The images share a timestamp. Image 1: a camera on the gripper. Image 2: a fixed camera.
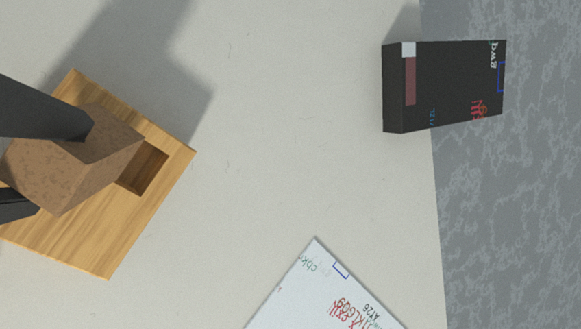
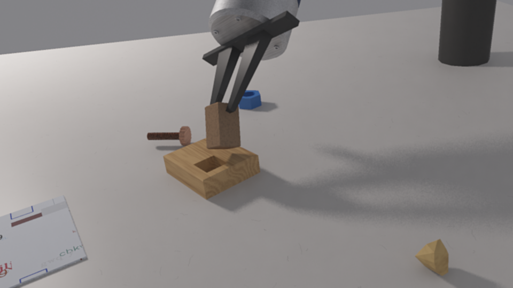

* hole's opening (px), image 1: [133, 163]
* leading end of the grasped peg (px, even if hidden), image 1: [108, 141]
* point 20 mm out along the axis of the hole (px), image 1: [141, 172]
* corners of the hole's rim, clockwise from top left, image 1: [125, 127], [169, 155], [140, 197], [92, 171]
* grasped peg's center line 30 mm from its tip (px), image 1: [53, 164]
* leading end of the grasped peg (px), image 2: [223, 148]
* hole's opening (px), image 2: [210, 163]
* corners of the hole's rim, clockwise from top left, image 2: [193, 164], [213, 155], [227, 163], [206, 172]
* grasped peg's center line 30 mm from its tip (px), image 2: [221, 111]
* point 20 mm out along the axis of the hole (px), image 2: [206, 141]
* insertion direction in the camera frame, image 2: [0.11, 0.89, 0.45]
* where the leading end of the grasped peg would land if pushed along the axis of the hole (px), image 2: [225, 158]
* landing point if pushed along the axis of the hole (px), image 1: [106, 138]

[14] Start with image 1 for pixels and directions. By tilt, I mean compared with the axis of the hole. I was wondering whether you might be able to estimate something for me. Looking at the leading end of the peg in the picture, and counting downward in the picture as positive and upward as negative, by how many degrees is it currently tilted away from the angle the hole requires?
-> -5°

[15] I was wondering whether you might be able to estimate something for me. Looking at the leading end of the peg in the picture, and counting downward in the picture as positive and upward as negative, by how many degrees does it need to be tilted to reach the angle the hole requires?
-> +5°

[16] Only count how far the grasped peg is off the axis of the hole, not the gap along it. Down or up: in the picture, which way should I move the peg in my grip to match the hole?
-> down

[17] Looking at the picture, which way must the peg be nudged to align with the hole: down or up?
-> Down

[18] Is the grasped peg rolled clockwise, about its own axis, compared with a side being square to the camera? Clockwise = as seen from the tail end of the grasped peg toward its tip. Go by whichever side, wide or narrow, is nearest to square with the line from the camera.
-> no

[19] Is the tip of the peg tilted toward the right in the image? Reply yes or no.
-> yes
